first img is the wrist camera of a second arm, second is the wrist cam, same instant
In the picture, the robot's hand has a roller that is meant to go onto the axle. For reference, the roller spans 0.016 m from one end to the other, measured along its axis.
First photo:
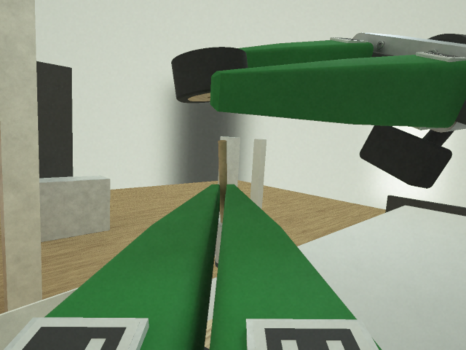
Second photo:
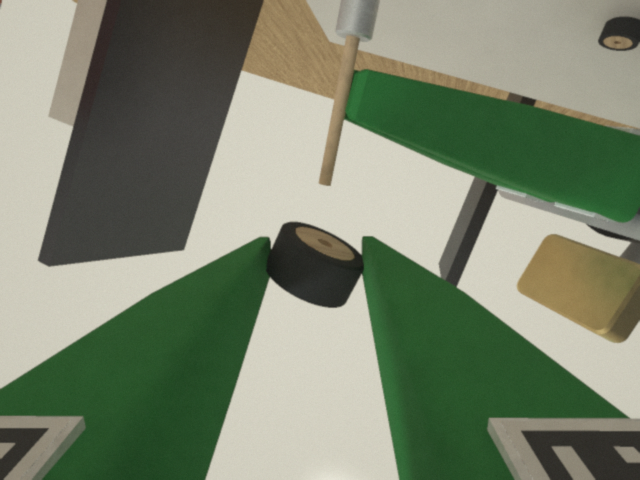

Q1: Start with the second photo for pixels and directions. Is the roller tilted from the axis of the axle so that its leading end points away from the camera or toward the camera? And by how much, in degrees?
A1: 0.0°

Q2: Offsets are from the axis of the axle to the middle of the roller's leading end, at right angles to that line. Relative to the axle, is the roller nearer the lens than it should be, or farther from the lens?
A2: Farther

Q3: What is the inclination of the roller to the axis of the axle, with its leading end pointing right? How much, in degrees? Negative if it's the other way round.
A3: +14.2

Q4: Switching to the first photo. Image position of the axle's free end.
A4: [222, 140]

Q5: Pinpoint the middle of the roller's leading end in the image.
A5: [213, 96]

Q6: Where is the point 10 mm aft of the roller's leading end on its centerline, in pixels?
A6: [210, 73]

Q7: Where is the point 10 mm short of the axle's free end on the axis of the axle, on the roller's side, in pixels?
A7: [221, 120]

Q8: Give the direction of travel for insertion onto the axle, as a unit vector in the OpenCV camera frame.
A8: [0.01, 0.94, 0.33]

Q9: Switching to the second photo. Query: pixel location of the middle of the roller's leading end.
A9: [325, 243]

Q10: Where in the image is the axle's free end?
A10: [324, 184]

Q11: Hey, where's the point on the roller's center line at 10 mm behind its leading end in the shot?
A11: [313, 267]

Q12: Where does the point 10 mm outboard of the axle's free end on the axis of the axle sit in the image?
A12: [318, 214]

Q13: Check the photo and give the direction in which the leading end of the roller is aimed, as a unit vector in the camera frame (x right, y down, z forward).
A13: [0.42, -0.86, -0.29]

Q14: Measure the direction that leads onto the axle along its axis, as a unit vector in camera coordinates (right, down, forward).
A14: [0.19, -0.94, -0.30]

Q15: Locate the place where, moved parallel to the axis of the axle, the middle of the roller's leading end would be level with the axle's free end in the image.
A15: [337, 184]

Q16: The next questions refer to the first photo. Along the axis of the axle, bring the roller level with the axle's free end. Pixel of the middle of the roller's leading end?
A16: [215, 143]

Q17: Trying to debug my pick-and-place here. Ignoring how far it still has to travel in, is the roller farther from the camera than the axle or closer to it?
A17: Closer

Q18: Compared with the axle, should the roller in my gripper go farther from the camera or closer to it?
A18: It should go farther from the camera.
